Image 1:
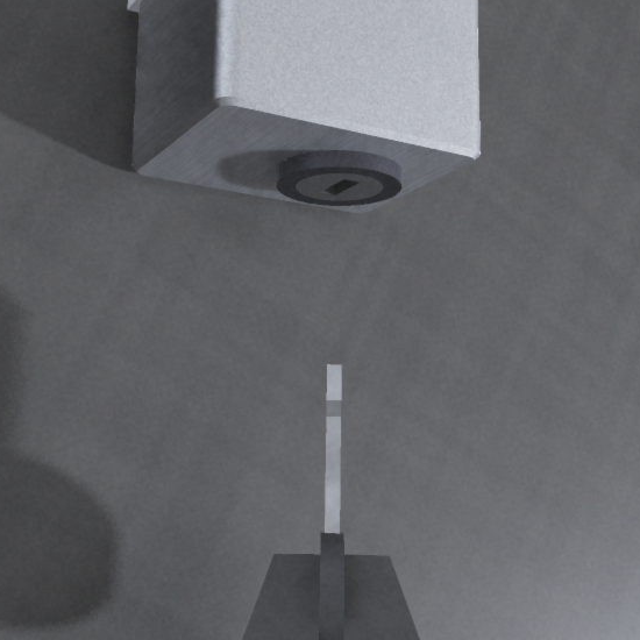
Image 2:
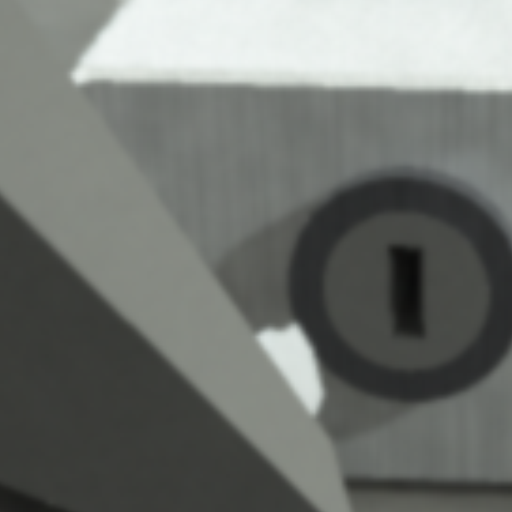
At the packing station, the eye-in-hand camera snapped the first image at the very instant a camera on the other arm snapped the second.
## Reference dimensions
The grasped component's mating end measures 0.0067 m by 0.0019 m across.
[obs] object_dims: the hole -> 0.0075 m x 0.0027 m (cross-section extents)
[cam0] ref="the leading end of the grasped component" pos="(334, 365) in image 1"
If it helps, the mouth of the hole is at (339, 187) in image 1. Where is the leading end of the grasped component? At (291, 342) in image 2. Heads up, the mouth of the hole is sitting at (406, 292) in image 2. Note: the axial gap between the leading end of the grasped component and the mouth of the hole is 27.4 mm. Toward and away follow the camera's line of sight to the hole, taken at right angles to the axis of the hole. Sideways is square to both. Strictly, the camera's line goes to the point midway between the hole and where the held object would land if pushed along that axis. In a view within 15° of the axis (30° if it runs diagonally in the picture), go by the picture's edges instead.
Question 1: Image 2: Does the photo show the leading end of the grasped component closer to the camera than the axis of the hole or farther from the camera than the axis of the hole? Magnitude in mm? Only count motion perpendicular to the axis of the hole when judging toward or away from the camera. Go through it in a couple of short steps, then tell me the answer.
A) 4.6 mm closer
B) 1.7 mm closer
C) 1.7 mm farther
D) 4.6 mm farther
Image 2: tip at (291, 342), hole at (406, 292)
Image 1: tip at (334, 365), hole at (339, 187)
Let g be the gap along the axis, d the offset away from image 2's camera, and s the offset to the right in image 2
s ≈ -6.4 mm
In image 2 it looks 5.6 mm out along the axis: 0.37 g + 0.93 d + 0.04 s = 5.6
In image 1 it looks 23.6 mm out along the axis: 0.95 g + 0.2 d + 0.24 s = 23.6
Solving: g = 27.4 mm, d = -4.6 mm
So: A
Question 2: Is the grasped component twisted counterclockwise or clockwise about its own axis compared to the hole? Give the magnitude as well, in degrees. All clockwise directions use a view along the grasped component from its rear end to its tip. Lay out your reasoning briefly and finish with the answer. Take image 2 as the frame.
Across its tip, its midline runs from (283, 329) to (298, 354)
Matched to the hole, that would run from (290, 328) to (291, 356)
So it's rolled about 29° counterclockwise
So: 29° counterclockwise
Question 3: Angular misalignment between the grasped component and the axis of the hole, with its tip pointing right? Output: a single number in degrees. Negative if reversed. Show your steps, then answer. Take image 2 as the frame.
Tip at (291, 342)
10 mm back along its center line: (266, 400)
If it were straight, that would be at (267, 400)
The difference has a component of 0.7 px left
At about 15.89 px/mm, that's 0.7 / 15.89 = 0.0 mm
Its rear end leans asin(0.0 / 10) = 0° that way
So: 0
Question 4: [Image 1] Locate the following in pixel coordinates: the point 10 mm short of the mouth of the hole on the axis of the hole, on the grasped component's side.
(338, 254)
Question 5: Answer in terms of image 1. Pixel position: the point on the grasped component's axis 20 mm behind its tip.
(332, 518)
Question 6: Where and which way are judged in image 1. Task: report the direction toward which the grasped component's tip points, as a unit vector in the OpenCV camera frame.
[0.01, -0.98, 0.21]
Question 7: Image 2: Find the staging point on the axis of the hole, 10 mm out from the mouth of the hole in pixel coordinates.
(390, 340)
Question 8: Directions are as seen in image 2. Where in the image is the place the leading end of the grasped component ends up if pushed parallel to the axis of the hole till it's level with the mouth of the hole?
(346, 206)
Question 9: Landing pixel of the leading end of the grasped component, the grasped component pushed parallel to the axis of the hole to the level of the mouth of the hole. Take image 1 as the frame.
(335, 169)
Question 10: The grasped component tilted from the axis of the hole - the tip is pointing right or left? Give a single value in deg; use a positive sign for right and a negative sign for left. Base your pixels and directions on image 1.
0
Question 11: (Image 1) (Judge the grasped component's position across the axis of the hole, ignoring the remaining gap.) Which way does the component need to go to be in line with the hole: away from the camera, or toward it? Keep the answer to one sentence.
It needs to go away from the camera.
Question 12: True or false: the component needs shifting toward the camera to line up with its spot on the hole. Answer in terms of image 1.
False
